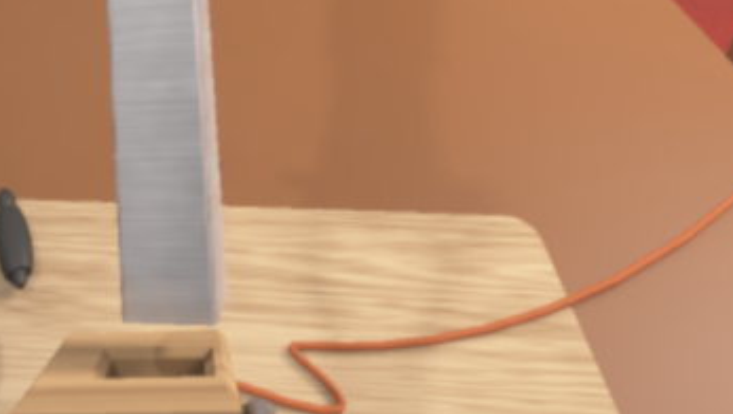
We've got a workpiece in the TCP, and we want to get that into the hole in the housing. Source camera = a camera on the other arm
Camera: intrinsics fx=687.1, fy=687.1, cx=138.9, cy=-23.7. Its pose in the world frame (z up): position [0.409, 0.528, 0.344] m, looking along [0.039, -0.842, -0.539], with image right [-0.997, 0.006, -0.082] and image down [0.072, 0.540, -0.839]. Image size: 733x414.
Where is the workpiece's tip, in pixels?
(176, 307)

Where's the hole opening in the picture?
(155, 360)

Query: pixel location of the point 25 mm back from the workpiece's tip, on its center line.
(170, 188)

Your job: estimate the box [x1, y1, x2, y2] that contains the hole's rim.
[100, 347, 205, 376]

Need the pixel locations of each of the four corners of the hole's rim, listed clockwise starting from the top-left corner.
(112, 349), (203, 347), (205, 374), (100, 376)

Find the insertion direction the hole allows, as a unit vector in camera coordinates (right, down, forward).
[0.03, 0.96, -0.27]

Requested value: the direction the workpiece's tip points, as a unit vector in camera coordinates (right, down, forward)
[0.05, 0.99, -0.13]

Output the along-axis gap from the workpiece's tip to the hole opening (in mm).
10

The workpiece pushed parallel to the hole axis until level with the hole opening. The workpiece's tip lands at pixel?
(179, 357)

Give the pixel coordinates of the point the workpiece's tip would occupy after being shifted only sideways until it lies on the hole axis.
(153, 310)

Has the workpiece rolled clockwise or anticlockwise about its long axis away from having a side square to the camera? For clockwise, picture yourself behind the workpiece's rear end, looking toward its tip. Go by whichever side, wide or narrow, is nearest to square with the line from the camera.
clockwise

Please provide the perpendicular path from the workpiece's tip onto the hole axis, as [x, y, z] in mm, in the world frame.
[5.0, 1.5, 1.9]

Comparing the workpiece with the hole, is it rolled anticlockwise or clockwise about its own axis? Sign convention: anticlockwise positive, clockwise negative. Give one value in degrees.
-9.7

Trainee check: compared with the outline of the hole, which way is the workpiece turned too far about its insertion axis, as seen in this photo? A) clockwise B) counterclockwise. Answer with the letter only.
A

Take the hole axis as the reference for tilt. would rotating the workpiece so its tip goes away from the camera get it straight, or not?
no

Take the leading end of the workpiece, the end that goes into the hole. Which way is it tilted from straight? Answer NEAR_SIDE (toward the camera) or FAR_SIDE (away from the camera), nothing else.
FAR_SIDE

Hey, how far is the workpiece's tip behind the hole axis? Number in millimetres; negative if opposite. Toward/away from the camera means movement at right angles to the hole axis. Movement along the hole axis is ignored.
2

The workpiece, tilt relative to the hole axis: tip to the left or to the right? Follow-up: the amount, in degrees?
0.8° right

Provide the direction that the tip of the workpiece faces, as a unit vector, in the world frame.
[0.01, 0.65, -0.76]

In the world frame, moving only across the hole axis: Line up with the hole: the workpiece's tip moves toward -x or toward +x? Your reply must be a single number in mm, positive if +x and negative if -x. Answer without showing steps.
5
